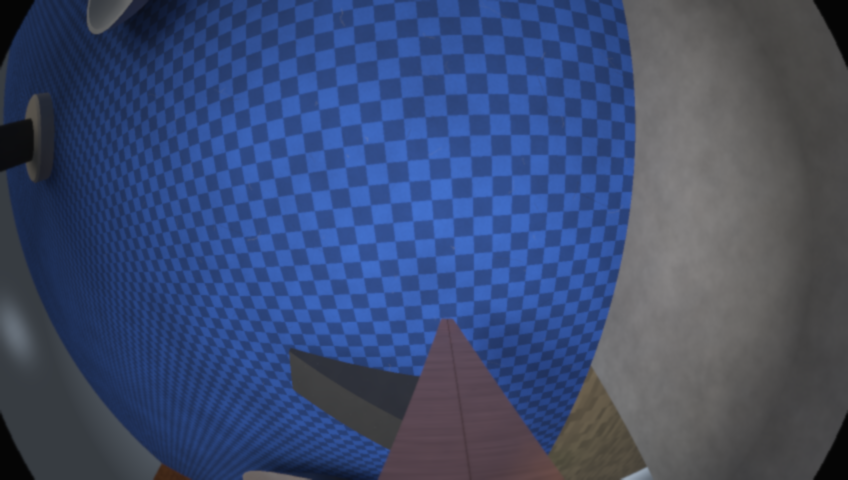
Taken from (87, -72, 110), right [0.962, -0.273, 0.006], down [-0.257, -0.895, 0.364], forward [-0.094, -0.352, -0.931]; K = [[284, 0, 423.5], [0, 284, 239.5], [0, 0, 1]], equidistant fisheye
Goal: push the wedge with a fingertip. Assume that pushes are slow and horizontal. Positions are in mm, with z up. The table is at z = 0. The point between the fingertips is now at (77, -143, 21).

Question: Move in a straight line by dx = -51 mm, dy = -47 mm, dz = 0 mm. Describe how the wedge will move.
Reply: It slides along with almost no turn.

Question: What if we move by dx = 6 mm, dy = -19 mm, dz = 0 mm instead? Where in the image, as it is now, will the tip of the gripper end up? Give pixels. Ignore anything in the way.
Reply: (469, 354)

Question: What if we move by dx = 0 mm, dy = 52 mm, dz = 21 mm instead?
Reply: (403, 219)

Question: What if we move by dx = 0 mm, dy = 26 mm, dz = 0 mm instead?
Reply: (429, 271)

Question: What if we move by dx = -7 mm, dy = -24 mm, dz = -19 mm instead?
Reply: (441, 339)

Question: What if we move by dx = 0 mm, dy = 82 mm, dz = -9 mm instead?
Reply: (383, 113)

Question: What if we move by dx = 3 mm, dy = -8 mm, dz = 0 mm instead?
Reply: (457, 337)
